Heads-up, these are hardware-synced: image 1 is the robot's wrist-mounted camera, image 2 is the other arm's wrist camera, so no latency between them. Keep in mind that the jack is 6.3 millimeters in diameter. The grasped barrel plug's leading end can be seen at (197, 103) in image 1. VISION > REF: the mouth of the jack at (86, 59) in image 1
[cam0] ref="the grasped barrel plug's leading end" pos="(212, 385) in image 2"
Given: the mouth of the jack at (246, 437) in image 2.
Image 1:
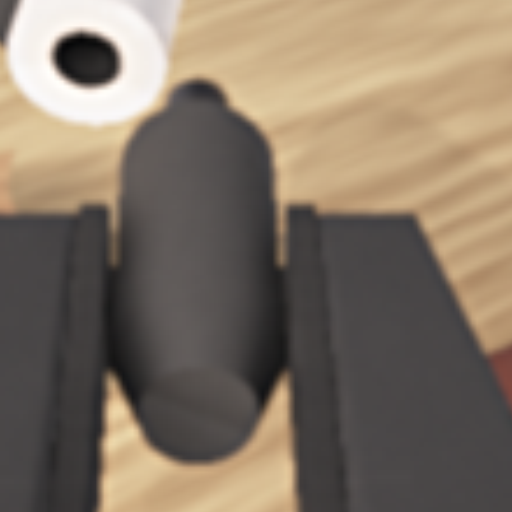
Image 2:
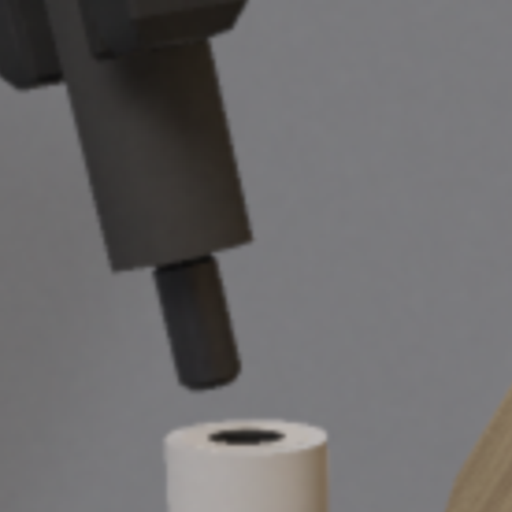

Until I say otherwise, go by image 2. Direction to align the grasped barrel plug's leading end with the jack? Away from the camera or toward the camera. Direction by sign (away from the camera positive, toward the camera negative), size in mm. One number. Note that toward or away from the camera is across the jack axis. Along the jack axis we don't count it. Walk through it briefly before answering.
Image 2: leading end at (212, 385), jack at (246, 437)
Image 1: leading end at (197, 103), jack at (86, 59)
Let g be the gap along the axis, d the offset away from image 2's camera, and s the offset to the right in image 2
s ≈ -2.6 mm
In image 2 it looks 4.4 mm out along the axis: 0.98 g + 0.21 d = 4.4
In image 1 it looks 9.6 mm across the axis (right is positive): 0.98 d - 0.2 s = 9.6
Solving: g = 2.5 mm, d = 9.3 mm
Final answer: -9.3

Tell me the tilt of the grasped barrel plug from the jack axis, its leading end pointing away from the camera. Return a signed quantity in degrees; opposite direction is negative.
-2

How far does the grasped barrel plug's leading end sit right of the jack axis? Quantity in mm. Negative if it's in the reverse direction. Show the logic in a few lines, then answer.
Leading end at (212, 385), jack at (246, 437)
Gap along the axis ≈ 2.5 mm
Pushed straight in, it lands at (213, 415)
Its miss has a component of 31.9 px left
Scale that way ≈ 12.16 px/mm
Offset = 31.9 / 12.16 = 2.6 mm
Final answer: -2.6

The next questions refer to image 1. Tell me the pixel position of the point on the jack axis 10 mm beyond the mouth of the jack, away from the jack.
(66, 133)

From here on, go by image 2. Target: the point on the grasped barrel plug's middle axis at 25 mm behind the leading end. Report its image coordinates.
(142, 81)

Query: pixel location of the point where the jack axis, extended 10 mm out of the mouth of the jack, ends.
(242, 310)

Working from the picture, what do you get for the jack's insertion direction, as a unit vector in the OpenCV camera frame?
[0.01, 0.95, 0.31]

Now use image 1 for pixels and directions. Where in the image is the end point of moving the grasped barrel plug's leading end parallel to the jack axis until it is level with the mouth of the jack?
(201, 85)
